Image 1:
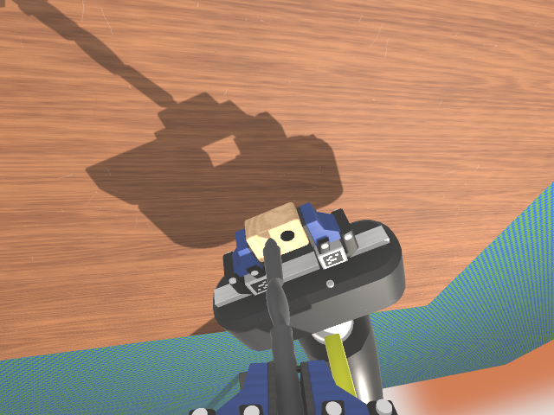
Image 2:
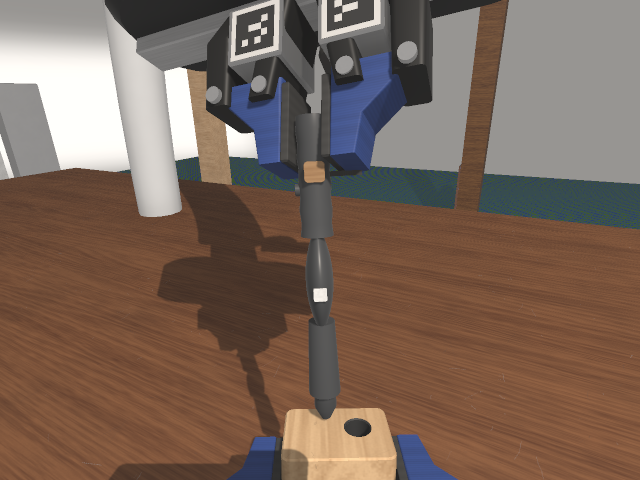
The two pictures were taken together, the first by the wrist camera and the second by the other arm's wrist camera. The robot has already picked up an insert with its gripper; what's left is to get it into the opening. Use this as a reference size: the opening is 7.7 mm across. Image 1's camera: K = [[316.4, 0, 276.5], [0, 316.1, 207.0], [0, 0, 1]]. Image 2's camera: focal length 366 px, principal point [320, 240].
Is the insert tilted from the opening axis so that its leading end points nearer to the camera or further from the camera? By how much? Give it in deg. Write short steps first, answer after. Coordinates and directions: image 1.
If it were straight, the insert would be seen about 43° from end-on
It's seen about 42° from end-on
Its back end leans 43 - 42 = 1° nearer to the camera, so its leading end points further from the camera
=> further, 1 degree
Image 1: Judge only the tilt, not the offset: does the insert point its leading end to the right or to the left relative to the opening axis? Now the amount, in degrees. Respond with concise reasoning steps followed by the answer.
Leading end at [270, 239]
50 mm back along its center line: [279, 317]
If it were straight, that would be at [284, 316]
The difference has a component of 5.3 px to the left
At about 2.31 px/mm, that's 5.3 / 2.31 = 2.3 mm
Its back end leans asin(2.3 / 50) = 3° that way, so its leading end points to the right
=> right, 3 degrees
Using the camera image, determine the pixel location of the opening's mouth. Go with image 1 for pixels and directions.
[287, 235]
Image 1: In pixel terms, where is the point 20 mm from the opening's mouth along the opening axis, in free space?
[294, 261]
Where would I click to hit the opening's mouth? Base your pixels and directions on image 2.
[357, 427]
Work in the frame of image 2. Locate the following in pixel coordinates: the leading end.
[326, 416]
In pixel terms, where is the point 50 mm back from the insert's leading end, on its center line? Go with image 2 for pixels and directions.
[318, 258]
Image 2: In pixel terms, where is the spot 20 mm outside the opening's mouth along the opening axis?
[358, 366]
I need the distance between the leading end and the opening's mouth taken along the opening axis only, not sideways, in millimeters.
1.4 mm
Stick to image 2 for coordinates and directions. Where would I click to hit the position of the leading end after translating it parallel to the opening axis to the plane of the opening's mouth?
[326, 420]
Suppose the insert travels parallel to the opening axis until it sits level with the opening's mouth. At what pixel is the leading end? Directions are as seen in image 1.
[270, 238]
